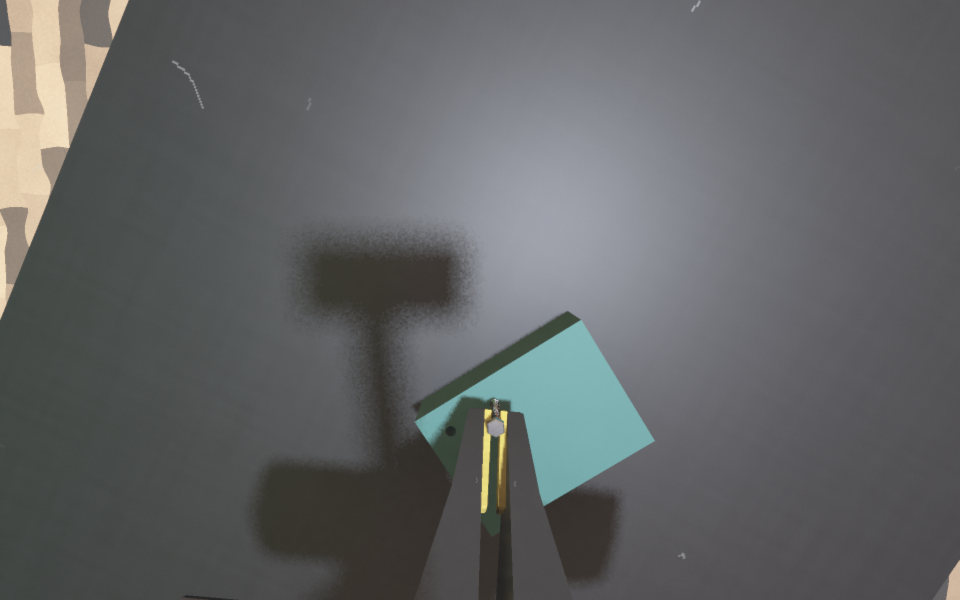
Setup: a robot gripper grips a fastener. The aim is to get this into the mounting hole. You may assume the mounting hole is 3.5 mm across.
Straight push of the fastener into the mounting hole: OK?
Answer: No. Shift the fastener 13.8 mm left and 10.5 mm farther from the camera. Then slide it straight in.
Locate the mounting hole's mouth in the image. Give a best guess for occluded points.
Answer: x=450, y=431
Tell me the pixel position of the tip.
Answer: x=494, y=403
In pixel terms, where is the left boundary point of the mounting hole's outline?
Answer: x=445, y=431
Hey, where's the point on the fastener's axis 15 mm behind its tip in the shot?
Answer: x=495, y=422
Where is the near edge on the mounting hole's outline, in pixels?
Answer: x=450, y=426
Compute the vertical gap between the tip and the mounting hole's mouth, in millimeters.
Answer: 1.7 mm
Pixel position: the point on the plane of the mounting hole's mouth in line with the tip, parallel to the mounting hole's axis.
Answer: x=494, y=401
